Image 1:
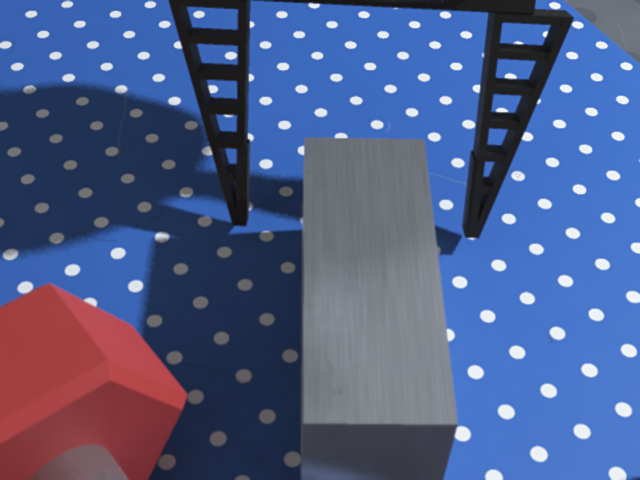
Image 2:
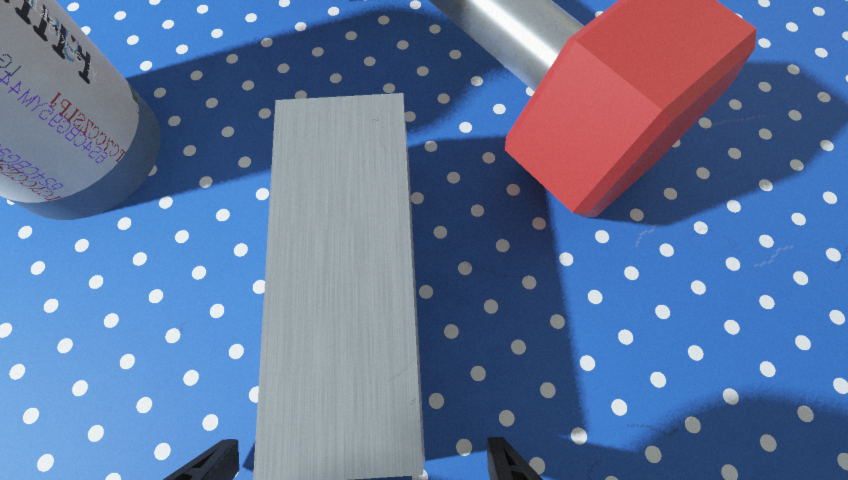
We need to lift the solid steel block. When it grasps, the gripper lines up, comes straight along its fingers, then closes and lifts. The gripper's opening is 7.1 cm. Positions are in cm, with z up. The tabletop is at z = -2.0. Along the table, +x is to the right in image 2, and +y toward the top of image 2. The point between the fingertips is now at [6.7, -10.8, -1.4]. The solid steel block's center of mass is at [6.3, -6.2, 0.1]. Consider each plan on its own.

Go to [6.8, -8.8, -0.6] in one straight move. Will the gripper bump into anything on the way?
No.

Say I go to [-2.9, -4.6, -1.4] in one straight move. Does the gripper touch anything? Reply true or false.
true

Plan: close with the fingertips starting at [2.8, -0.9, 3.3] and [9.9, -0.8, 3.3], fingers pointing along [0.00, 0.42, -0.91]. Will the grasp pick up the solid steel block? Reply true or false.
false

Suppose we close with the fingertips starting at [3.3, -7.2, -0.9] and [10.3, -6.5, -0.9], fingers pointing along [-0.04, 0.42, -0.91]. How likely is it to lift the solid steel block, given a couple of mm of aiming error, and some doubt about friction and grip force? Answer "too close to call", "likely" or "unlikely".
likely

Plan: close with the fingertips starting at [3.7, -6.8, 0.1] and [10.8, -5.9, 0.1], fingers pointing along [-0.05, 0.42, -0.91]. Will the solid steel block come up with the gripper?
Yes.

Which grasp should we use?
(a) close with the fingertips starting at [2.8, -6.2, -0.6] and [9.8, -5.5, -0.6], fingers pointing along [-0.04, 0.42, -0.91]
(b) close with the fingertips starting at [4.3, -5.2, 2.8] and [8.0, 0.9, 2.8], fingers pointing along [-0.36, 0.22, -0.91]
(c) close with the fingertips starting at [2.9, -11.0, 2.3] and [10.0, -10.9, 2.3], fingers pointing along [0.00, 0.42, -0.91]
(a)

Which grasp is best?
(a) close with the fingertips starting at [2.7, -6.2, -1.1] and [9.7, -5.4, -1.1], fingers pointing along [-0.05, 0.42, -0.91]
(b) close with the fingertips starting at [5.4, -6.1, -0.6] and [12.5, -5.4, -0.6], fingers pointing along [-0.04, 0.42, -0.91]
(a)

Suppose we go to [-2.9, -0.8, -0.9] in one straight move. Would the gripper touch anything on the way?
Yes.

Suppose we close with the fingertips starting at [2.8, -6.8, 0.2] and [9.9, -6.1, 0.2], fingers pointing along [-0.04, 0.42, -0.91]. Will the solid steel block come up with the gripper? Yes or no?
Yes

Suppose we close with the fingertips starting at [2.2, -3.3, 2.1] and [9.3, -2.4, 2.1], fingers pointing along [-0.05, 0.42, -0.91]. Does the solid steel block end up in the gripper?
No

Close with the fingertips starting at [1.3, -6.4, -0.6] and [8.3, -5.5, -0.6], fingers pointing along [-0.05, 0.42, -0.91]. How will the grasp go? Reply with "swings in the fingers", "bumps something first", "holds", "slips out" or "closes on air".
holds
